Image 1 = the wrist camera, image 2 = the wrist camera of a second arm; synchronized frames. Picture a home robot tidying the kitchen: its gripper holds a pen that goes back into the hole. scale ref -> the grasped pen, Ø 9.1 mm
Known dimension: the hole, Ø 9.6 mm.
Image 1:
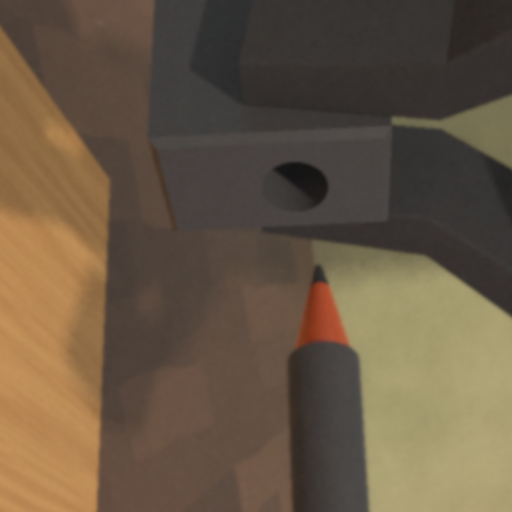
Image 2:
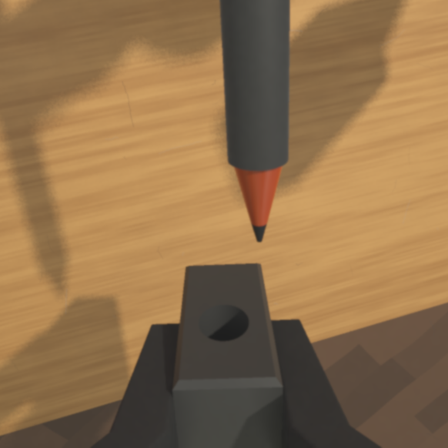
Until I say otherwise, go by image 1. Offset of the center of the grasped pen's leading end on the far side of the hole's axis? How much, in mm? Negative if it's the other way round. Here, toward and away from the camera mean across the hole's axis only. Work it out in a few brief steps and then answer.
Image 1: leading end at (318, 266), hole at (295, 187)
Image 2: leading end at (259, 240), hole at (223, 321)
Let g be the gap along the axis, d the offset away from image 1's camera, and s the offset to the right in image 1
s ≈ 2.9 mm
In image 1 it looks 9.3 mm out along the axis: 0.72 g + 0.69 d - 0.01 s = 9.3
In image 2 it looks 6.4 mm across the axis (right is positive): -1.0 d - 0.04 s = 6.4
Solving: g = 19.2 mm, d = -6.5 mm
Final answer: -6.5
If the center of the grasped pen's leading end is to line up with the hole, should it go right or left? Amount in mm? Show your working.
Leading end at (318, 266), hole at (295, 187)
Gap along the axis ≈ 19.4 mm
Pushed straight in, it lands at (314, 150)
Its miss has a component of 20.3 px right
Scale that way ≈ 7.12 px/mm
Offset = 20.3 / 7.12 = 2.9 mm
Final answer: Left, 2.9 mm
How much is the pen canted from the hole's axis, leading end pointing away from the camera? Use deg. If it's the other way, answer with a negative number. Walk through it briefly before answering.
Leading end at (318, 266)
30 mm back along its center line: (328, 475)
If it were straight, that would be at (325, 473)
The difference has a component of 1.6 px farther from the camera
At about 3.89 px/mm, that's 1.6 / 3.89 = 0.4 mm
Its back end leans asin(0.4 / 30) = 1° that way, so its leading end points closer to the camera
Final answer: -1
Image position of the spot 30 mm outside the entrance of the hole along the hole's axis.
(299, 366)
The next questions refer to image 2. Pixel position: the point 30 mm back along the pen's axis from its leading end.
(255, 53)
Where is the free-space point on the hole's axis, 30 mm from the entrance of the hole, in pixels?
(217, 175)
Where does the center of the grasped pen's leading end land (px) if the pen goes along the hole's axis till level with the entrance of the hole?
(259, 332)
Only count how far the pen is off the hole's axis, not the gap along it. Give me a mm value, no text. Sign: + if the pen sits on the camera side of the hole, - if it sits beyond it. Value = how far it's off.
2.8
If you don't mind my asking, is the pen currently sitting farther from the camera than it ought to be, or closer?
closer
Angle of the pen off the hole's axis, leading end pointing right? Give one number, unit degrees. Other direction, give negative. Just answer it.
1
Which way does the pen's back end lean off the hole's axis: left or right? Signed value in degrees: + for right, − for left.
-1
